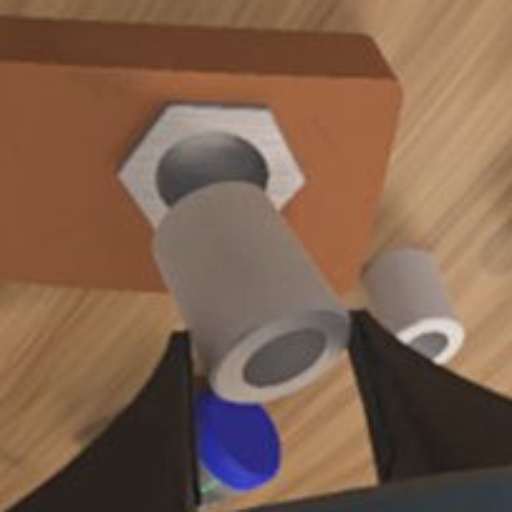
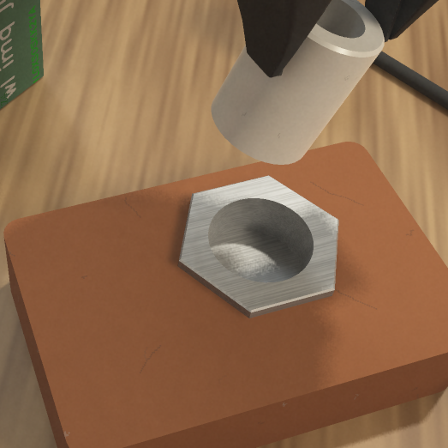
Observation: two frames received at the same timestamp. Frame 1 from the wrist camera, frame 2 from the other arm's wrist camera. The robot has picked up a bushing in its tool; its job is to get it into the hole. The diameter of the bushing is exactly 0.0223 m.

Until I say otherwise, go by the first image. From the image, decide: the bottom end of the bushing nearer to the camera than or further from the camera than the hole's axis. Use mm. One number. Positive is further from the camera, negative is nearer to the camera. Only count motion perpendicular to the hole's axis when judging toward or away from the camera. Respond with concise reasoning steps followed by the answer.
The first image: leading end at (214, 232), hole at (212, 179)
The second image: leading end at (259, 125), hole at (260, 238)
Let g be the gap along the axis, d the offset away from the first image's camera, and s the offset to the right in the first image
s ≈ -0.2 mm
In the first image it looks 9.3 mm out along the axis: 0.59 g + 0.81 d = 9.3
In the second image it looks 22.9 mm out along the axis: 0.62 g - 0.56 d + 0.55 s = 22.9
Solving: g = 28.6 mm, d = -9.4 mm
Answer: -9.4
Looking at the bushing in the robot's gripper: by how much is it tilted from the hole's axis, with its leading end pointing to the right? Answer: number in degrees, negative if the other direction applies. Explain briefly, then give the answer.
Leading end at (214, 232)
20 mm back along its center line: (260, 315)
If it were straight, that would be at (220, 316)
The difference has a component of 41.0 px to the right
At about 6.68 px/mm, that's 41.0 / 6.68 = 6.1 mm
Its tail end leans asin(6.1 / 20) = 18° that way, so its leading end points to the left
Answer: -18
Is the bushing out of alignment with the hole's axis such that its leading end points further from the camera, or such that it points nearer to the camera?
Nearer
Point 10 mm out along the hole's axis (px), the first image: (214, 208)
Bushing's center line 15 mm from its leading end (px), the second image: (294, 71)
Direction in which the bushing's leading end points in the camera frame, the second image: [-0.31, 0.62, 0.72]
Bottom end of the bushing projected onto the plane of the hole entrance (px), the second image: (238, 210)
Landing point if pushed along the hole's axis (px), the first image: (208, 142)
